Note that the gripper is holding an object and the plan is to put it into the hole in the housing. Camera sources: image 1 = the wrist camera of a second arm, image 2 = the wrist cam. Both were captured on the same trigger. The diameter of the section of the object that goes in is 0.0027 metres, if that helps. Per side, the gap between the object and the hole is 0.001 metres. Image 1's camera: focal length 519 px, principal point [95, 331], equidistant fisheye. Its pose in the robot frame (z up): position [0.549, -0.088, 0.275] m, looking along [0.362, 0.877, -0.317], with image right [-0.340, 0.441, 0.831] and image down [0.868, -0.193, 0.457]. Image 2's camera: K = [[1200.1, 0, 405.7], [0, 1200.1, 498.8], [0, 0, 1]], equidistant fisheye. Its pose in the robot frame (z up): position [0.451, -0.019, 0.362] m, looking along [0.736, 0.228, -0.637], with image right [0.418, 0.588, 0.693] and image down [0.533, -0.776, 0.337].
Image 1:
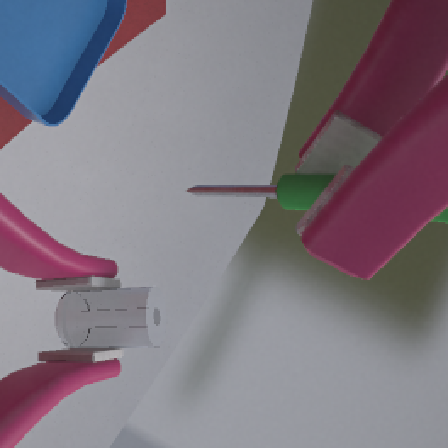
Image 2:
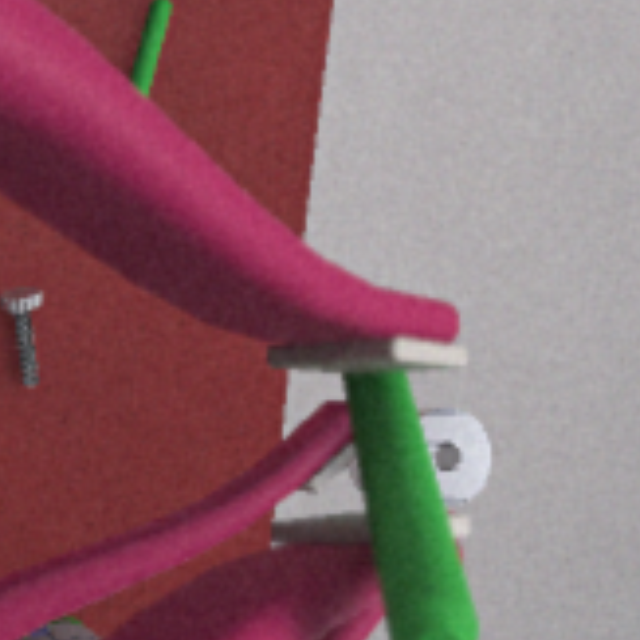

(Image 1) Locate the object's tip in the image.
[186, 190]
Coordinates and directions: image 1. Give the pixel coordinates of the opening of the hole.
[156, 316]
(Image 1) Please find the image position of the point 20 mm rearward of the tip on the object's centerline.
[246, 190]
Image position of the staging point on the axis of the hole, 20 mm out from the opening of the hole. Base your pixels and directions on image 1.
[234, 314]
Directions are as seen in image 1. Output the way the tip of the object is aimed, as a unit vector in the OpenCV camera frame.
[-0.54, -0.20, 0.82]
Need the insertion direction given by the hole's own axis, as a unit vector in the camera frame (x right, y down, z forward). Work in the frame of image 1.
[-0.89, 0.02, 0.45]
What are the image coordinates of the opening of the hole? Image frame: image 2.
[447, 457]
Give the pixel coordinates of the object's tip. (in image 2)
[352, 283]
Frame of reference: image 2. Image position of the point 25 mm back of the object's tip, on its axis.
[368, 353]
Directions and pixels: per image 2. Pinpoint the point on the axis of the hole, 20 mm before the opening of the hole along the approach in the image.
[509, 457]
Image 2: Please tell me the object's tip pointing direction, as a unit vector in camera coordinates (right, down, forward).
[-0.12, -0.51, 0.85]
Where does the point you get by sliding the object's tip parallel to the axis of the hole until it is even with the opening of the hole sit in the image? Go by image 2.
[330, 290]
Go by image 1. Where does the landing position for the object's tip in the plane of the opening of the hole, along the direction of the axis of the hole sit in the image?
[153, 194]
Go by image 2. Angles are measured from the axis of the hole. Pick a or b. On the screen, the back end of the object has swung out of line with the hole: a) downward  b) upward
a
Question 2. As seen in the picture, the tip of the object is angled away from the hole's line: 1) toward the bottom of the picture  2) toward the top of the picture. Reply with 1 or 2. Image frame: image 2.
2
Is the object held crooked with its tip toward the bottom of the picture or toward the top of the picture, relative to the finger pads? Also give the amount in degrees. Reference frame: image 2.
28° up
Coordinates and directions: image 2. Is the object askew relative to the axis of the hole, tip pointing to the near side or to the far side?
Far side
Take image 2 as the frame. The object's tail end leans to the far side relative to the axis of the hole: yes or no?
No
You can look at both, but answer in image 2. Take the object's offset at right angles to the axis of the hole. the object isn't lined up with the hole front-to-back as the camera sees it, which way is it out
forward, toward the camera
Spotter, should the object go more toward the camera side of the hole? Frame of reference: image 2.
No
